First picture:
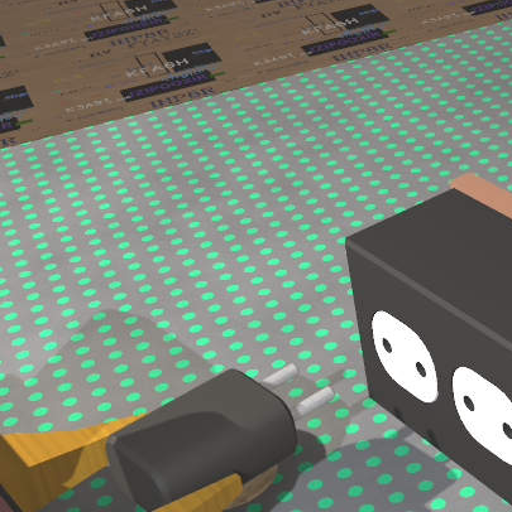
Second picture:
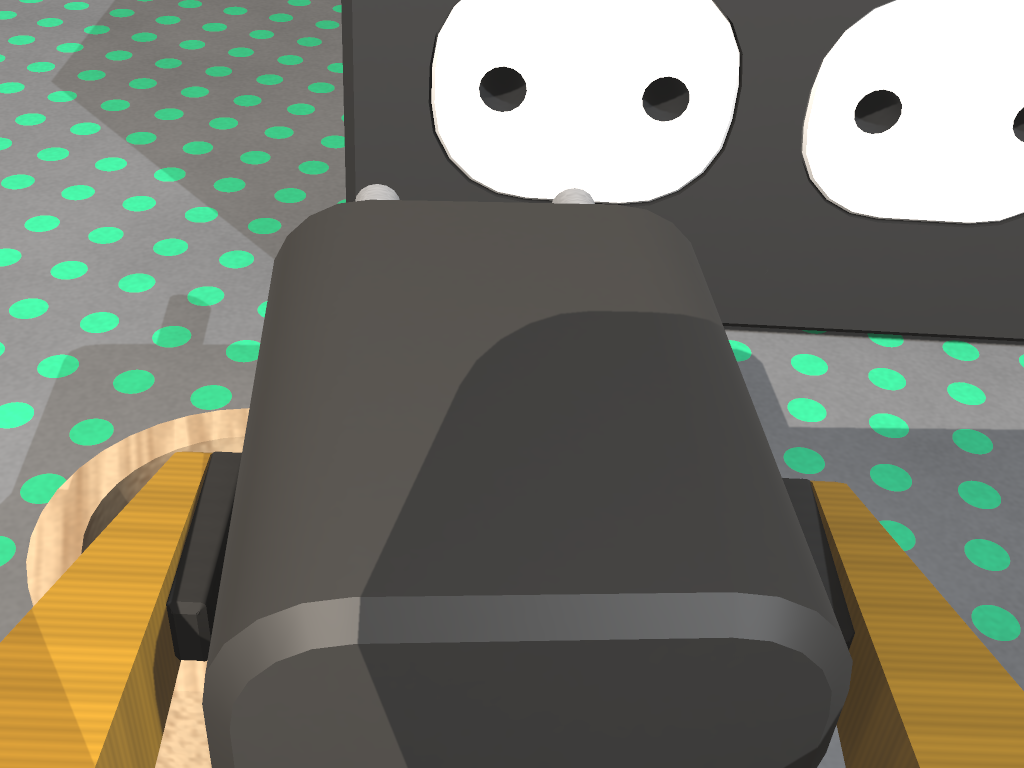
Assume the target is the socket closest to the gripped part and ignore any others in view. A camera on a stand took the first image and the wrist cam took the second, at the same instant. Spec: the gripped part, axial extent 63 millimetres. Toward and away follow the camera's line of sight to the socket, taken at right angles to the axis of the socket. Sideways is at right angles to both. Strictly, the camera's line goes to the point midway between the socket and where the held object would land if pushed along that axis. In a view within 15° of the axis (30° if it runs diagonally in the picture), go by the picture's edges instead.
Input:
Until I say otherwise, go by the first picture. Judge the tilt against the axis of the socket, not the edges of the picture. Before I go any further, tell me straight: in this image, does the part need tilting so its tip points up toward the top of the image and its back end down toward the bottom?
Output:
No
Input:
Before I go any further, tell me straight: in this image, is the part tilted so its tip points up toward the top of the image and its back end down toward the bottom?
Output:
Yes
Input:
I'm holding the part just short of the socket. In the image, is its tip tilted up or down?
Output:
Up
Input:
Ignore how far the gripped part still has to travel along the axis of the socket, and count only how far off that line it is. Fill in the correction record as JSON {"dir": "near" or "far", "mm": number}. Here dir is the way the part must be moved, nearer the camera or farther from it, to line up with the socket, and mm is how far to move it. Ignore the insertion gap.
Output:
{"dir": "near", "mm": 9.6}
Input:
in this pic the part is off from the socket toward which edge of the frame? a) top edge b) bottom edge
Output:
a
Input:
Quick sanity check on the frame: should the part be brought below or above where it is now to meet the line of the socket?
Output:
Below
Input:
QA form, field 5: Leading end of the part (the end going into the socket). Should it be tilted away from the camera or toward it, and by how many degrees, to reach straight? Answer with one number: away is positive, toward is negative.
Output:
-3.4°
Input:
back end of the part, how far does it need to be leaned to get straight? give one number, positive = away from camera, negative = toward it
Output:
+3.4°
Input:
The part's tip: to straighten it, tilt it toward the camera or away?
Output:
Toward, by 3.4°.
